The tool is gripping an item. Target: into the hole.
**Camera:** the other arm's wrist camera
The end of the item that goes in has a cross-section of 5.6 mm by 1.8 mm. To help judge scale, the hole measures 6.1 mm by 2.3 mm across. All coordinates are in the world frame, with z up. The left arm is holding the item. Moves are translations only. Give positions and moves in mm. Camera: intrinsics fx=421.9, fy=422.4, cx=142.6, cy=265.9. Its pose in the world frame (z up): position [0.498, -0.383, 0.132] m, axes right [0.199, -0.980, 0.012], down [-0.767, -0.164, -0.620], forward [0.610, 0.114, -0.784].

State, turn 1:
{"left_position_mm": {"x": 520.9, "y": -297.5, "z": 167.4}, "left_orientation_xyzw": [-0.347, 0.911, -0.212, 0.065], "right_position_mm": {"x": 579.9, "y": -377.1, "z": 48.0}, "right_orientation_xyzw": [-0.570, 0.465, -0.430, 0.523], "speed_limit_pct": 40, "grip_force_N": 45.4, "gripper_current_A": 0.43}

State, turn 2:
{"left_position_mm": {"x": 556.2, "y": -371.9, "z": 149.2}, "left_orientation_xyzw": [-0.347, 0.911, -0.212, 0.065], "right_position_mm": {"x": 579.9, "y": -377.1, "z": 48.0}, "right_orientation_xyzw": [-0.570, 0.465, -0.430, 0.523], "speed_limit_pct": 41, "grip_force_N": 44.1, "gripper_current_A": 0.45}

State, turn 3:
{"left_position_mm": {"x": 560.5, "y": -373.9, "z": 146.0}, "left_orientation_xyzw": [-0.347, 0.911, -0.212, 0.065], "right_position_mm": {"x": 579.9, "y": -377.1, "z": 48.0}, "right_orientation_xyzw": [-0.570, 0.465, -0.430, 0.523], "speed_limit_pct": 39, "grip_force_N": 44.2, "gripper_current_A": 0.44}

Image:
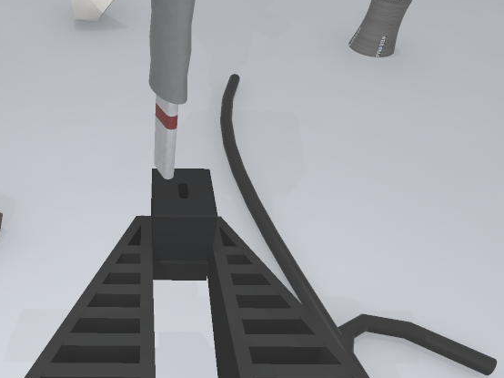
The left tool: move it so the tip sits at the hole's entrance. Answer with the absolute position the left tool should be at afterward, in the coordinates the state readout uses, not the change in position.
{"x": 581.9, "y": -376.2, "z": 123.6}
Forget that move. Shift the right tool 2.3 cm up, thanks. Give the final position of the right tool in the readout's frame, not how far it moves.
{"x": 579.9, "y": -377.1, "z": 71.0}
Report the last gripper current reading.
0.44 A
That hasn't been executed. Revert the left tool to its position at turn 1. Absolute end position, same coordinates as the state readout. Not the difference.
{"x": 520.9, "y": -297.5, "z": 167.4}
